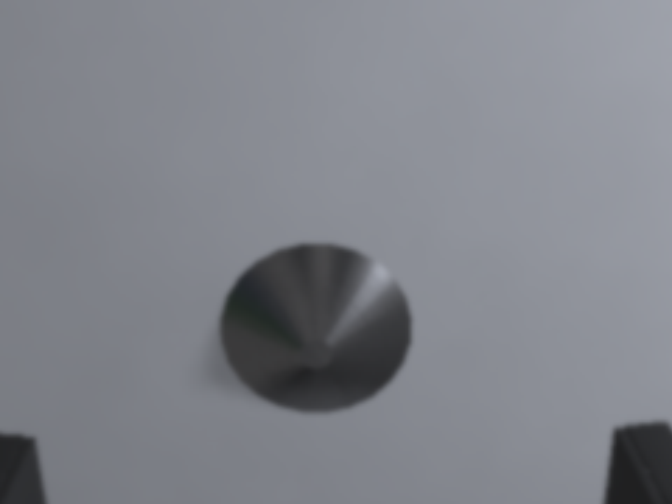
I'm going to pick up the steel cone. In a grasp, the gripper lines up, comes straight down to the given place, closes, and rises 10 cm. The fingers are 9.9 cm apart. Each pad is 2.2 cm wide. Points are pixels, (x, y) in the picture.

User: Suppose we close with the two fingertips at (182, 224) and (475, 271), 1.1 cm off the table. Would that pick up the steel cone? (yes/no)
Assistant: no
